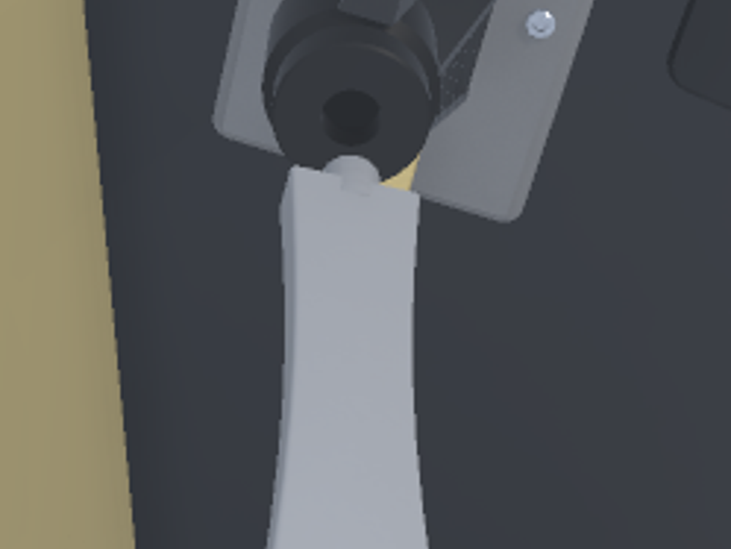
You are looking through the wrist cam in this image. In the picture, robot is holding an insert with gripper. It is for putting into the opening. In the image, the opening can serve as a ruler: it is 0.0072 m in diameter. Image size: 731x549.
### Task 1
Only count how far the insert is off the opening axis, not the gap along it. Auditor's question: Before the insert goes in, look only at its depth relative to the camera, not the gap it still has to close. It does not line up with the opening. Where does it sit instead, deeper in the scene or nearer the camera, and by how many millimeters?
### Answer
Nearer the camera, 1.3 mm
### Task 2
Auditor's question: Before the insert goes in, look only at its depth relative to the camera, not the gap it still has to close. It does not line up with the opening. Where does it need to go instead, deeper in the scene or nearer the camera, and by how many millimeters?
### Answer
Deeper in the scene, 1.3 mm
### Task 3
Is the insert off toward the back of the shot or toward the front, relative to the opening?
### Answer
Toward the front
